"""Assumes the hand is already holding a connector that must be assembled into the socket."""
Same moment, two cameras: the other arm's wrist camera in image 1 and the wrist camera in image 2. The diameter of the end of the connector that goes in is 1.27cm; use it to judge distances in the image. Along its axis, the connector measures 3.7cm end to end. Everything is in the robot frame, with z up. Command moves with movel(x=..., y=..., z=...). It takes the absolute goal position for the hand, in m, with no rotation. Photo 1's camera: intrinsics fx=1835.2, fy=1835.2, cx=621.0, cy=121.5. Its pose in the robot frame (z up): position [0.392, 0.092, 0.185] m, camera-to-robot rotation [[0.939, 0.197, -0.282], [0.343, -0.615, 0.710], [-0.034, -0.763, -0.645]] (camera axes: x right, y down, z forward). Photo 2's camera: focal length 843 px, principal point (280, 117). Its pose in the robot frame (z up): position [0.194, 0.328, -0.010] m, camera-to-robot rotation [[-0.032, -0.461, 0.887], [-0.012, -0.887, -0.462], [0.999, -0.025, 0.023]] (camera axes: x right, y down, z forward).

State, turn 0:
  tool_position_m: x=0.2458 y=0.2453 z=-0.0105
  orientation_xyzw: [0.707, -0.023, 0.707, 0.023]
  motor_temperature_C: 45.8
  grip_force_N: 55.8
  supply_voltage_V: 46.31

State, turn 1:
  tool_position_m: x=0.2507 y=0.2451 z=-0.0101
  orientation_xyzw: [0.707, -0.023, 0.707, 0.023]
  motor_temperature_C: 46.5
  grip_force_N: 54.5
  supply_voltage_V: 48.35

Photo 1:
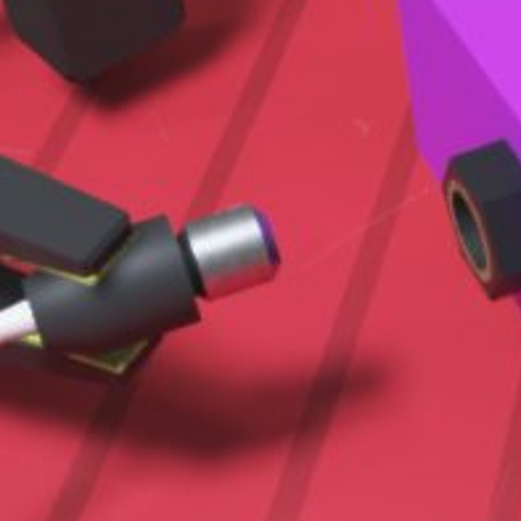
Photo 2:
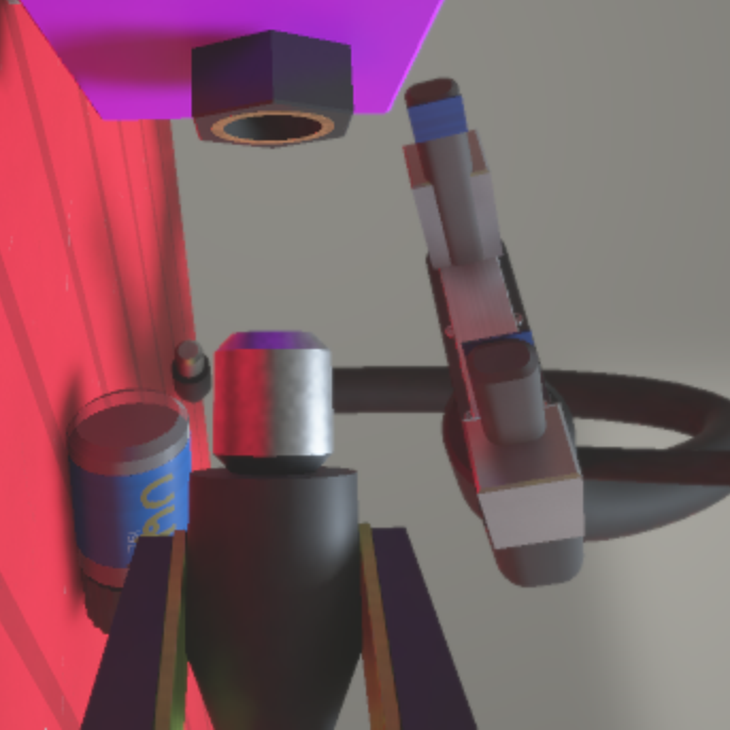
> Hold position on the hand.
movel(x=0.2507, y=0.2451, z=-0.0101)
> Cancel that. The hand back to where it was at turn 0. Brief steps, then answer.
Now at x=0.2507 y=0.2451 z=-0.0101
Move by x=-0.0049 y=0.0002 z=-0.0004
x: 0.2507 - 0.0049 = 0.2458
y: 0.2451 + 0.0002 = 0.2453
z: -0.0101 - 0.0004 = -0.0105
Answer: movel(x=0.2458, y=0.2453, z=-0.0105)
